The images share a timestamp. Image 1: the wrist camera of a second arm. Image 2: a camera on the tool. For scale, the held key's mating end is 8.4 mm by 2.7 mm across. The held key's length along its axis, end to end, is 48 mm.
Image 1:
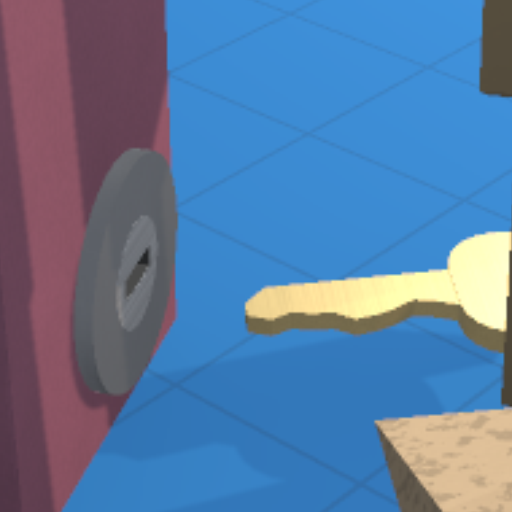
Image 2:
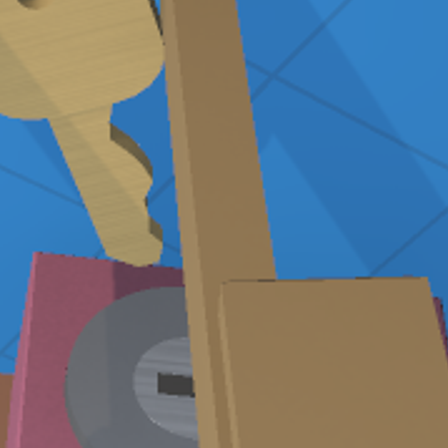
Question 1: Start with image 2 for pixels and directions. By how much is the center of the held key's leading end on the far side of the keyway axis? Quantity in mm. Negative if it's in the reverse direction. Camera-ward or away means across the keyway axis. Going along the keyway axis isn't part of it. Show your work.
Image 2: tip at (147, 255), keyway at (193, 387)
Image 1: tip at (246, 317), keyway at (137, 273)
Let g be the gap along the axis, d the offset away from image 2's camera, and s the offset to the right in image 2
s ≈ -9.0 mm
In image 2 it looks 13.0 mm out along the axis: 0.61 g + 0.79 d + 0.03 s = 13.0
In image 1 it looks 14.5 mm out along the axis: 0.95 g + 0.12 d - 0.28 s = 14.5
Solving: g = 11.6 mm, d = 7.8 mm
Final answer: 7.8
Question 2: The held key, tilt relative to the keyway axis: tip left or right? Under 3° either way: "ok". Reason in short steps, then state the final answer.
Tip at (147, 255)
30 mm back along its center line: (75, 79)
If it were straight, that would be at (189, 70)
The difference has a component of 108.2 px left
At about 9.31 px/mm, that's 108.2 / 9.31 = 11.6 mm
Its rear end leans asin(11.6 / 30) = 23° that way, so its tip points right
Final answer: Right
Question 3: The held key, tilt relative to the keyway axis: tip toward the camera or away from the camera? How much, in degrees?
Away, 6°
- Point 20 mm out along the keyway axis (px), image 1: (294, 297)
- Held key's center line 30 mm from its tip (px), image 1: (476, 294)
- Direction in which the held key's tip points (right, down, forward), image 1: [-0.98, 0.09, -0.16]
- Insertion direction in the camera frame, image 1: [-0.97, -0.14, 0.18]
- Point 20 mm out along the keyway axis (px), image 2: (223, 277)
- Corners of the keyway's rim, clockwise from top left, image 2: (157, 372), (228, 380), (229, 401), (156, 393)
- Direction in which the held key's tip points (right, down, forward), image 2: [0.26, 0.73, 0.63]
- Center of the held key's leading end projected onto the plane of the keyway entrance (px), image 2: (133, 317)
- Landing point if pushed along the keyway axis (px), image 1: (159, 304)
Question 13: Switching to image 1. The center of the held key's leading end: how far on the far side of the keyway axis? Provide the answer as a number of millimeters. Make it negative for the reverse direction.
11.4
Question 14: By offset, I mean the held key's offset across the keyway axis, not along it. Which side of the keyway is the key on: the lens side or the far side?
the far side
